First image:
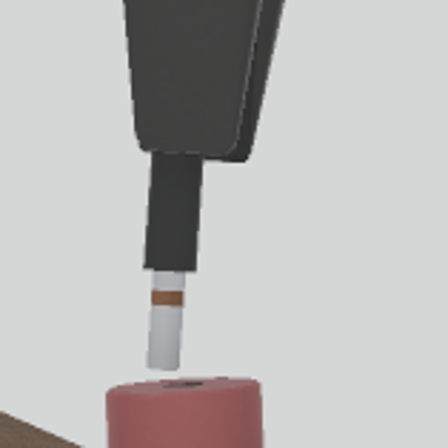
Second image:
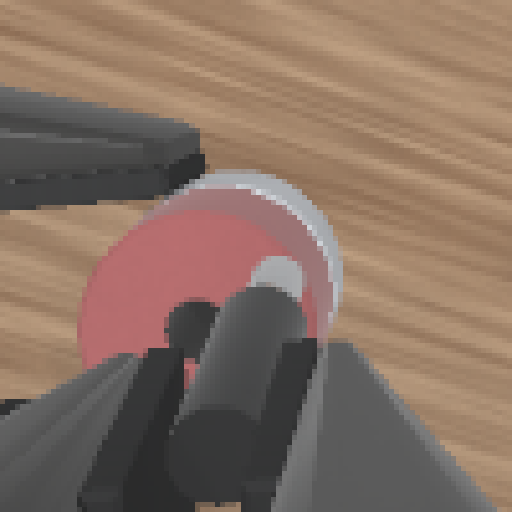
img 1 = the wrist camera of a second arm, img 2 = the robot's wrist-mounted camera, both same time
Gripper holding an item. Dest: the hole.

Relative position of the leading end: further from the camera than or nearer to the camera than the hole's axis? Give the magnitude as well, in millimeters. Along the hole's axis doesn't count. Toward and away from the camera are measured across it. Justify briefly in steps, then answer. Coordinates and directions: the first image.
The first image: leading end at (162, 368), hole at (183, 384)
The second image: leading end at (278, 280), hole at (197, 330)
Let g be the gap along the axis, d the offset away from the first image's camera, and s the offset to the right in the first image
s ≈ -2.3 mm
In the first image it looks 2.0 mm out along the axis: 1.0 g + 0.09 d = 2.0
In the second image it looks -6.2 mm out along the axis: 0.24 g - 0.74 d + 0.63 s = -6.2
Solving: g = 1.4 mm, d = 6.9 mm
So: 6.9 mm further

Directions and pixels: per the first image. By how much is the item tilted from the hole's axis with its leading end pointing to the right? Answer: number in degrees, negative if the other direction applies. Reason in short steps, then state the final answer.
Leading end at (162, 368)
20 mm back along its center line: (174, 200)
If it were straight, that would be at (155, 199)
The difference has a component of 18.7 px to the right
At about 8.55 px/mm, that's 18.7 / 8.55 = 2.2 mm
Its tail end leans asin(2.2 / 20) = 6° that way, so its leading end points to the left
So: -6

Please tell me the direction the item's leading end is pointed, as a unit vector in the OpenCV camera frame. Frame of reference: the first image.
[-0.07, 1.00, -0.01]

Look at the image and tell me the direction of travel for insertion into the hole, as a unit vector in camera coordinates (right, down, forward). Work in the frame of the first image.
[0.04, 1.00, -0.01]

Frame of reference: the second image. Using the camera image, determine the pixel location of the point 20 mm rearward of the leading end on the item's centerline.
(247, 369)

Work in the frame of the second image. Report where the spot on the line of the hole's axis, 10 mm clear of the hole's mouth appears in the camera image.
(176, 359)

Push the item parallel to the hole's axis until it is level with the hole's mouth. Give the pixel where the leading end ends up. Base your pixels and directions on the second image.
(280, 276)

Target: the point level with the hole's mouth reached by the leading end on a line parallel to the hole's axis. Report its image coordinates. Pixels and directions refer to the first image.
(163, 380)

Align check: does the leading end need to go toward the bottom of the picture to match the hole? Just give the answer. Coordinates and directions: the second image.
Yes

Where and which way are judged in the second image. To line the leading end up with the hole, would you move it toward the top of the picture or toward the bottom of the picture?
Down

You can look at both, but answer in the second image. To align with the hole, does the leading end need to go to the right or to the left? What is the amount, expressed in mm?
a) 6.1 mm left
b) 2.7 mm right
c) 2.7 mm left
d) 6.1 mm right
a

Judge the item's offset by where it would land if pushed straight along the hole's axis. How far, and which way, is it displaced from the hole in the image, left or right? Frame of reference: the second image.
6.1 mm right
